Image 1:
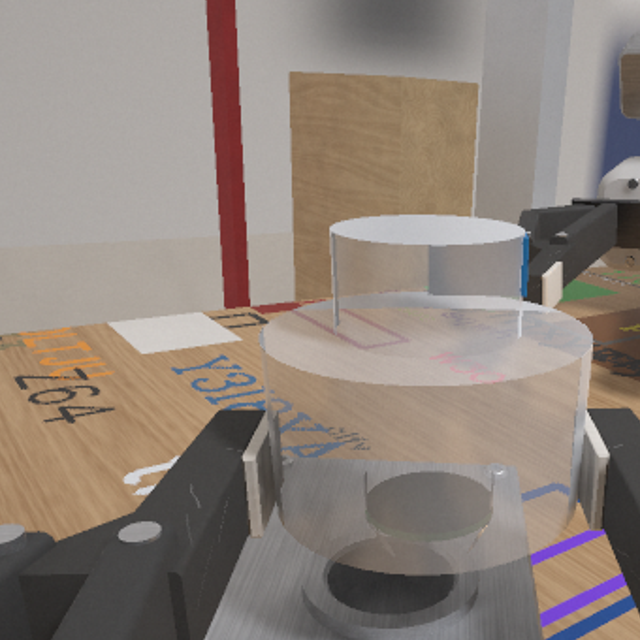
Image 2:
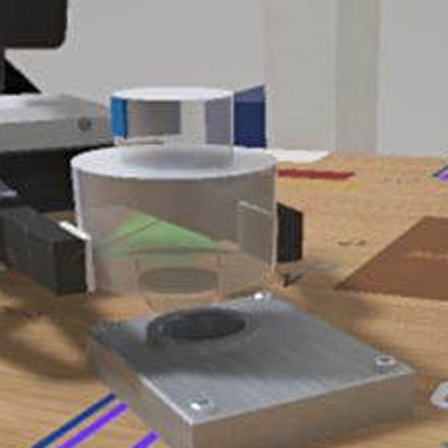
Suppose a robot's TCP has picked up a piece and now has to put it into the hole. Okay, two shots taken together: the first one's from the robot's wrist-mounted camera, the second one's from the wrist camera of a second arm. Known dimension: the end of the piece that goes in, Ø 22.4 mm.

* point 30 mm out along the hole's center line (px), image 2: (196, 219)
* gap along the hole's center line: 7 mm
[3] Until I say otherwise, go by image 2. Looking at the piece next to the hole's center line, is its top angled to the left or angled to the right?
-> right
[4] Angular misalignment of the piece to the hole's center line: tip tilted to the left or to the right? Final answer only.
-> left
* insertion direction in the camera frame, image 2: [0.04, 0.89, 0.45]
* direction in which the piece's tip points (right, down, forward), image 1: [-0.03, 0.93, 0.36]
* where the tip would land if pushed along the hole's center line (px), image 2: (181, 329)
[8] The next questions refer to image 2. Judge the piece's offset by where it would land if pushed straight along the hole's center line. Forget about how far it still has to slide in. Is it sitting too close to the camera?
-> Yes
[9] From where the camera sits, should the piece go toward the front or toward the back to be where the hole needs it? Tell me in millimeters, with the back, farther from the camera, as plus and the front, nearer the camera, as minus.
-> +3 mm
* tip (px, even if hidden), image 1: (429, 538)
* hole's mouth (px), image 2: (202, 325)
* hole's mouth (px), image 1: (391, 572)
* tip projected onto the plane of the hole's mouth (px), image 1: (428, 572)
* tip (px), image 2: (179, 304)
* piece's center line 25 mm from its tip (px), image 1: (429, 409)
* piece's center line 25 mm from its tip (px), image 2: (176, 213)
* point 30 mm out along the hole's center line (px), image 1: (395, 420)
